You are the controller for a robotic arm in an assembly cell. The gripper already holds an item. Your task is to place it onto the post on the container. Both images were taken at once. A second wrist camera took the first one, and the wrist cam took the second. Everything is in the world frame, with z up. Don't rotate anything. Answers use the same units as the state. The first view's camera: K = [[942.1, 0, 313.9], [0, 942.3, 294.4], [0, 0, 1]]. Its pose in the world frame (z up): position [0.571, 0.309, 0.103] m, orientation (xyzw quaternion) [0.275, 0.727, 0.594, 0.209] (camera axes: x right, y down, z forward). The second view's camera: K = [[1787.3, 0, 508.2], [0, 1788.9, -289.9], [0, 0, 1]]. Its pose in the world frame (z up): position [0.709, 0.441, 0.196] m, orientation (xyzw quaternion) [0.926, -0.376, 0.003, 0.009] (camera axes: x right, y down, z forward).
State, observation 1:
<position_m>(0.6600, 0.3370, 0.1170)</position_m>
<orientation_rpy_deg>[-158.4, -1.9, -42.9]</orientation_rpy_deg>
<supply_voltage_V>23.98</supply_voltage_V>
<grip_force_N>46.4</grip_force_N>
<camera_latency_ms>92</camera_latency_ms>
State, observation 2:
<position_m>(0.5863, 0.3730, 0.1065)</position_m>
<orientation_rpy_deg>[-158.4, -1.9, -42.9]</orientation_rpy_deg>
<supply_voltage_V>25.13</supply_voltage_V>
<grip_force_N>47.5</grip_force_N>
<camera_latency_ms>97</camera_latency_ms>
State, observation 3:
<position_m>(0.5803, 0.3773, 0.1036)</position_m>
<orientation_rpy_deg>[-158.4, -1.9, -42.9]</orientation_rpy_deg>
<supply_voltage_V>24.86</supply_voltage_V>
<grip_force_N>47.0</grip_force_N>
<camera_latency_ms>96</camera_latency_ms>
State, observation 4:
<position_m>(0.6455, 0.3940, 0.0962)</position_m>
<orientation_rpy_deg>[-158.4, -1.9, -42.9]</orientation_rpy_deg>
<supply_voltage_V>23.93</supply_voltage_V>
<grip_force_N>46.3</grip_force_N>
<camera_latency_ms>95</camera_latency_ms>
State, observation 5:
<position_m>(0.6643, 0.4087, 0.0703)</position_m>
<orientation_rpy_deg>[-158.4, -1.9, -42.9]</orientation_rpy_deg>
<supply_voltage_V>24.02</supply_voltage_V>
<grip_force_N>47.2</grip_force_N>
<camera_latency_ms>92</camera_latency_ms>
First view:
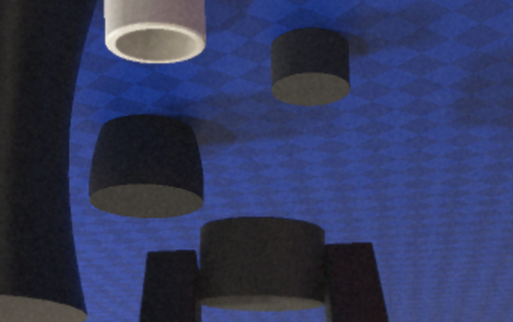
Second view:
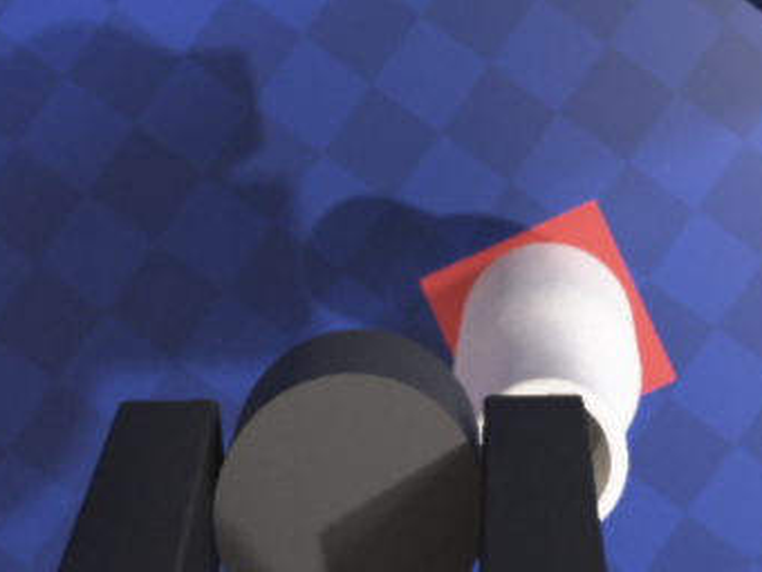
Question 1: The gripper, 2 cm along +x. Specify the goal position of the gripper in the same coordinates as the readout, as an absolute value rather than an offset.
(0.6843, 0.4087, 0.0703)
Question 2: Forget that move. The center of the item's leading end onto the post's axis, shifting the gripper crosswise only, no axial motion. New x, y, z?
(0.6680, 0.3925, 0.0715)
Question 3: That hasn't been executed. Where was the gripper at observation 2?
(0.5863, 0.3730, 0.1065)
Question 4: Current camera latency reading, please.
92 ms
